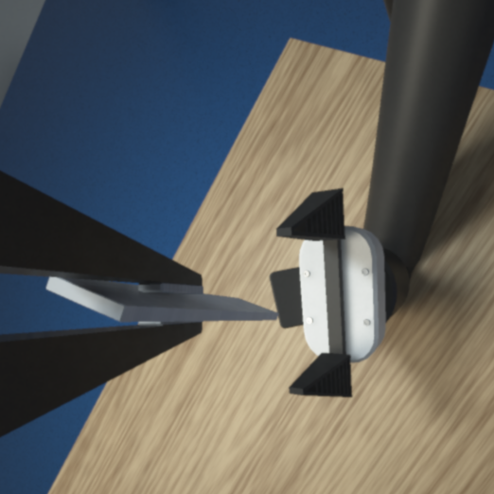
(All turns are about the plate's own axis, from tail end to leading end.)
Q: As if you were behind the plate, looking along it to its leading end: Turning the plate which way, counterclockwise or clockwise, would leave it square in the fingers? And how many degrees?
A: 19° counterclockwise
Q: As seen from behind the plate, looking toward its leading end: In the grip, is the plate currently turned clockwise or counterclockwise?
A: Clockwise
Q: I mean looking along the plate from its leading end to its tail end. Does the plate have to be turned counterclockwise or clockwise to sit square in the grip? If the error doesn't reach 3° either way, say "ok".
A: Clockwise
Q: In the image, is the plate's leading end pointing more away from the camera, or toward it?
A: Away
